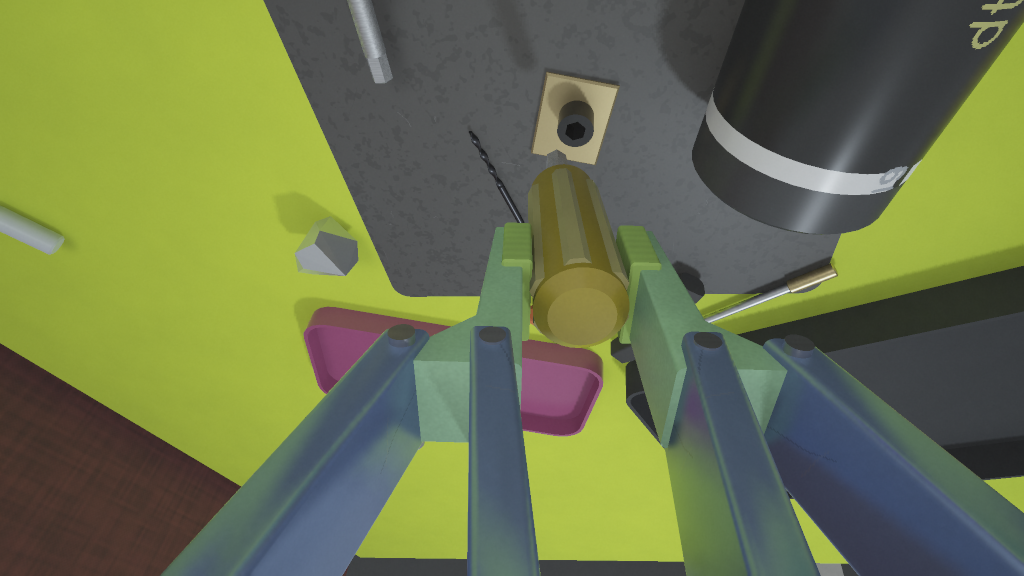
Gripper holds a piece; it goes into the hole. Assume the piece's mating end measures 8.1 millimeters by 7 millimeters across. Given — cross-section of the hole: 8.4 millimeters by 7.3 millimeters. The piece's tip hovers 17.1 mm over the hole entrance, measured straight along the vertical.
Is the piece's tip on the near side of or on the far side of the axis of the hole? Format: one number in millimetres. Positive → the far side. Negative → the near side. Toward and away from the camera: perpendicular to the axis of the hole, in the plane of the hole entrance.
+2.0

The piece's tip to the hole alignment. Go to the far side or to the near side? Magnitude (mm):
Near side, 2.0 mm

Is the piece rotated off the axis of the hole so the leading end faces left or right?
Left

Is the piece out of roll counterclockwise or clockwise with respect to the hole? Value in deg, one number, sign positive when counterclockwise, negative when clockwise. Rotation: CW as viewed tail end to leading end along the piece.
+8

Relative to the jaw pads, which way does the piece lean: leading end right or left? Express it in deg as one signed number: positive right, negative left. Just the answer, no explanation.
0

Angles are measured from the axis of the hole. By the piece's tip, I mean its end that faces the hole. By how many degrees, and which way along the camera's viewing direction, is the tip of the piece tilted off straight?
17° away from the camera

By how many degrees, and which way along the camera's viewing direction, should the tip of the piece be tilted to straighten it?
17° toward the camera
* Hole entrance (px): (575, 131)
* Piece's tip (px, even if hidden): (556, 159)
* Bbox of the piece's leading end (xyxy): [547, 150, 564, 167]
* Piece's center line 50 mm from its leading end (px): (564, 212)
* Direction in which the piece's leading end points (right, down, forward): [0.02, -0.52, 0.85]
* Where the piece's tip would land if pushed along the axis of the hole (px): (558, 134)
